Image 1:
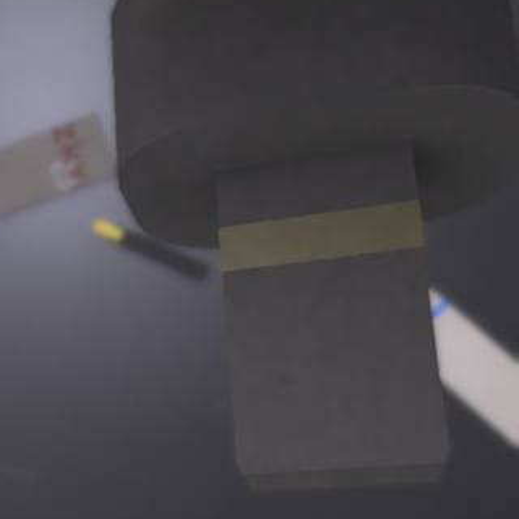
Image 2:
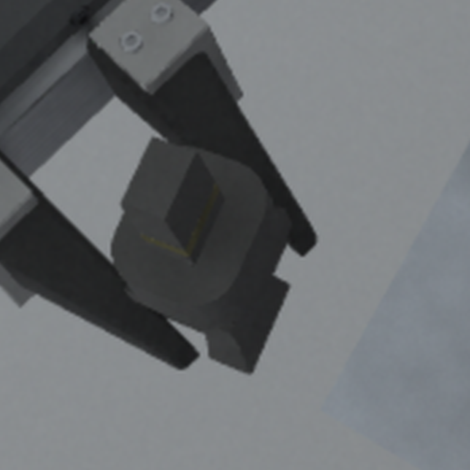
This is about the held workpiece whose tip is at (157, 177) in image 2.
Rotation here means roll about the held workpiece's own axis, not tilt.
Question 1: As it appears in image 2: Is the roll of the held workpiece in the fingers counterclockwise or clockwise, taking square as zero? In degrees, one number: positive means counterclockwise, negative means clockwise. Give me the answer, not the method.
22
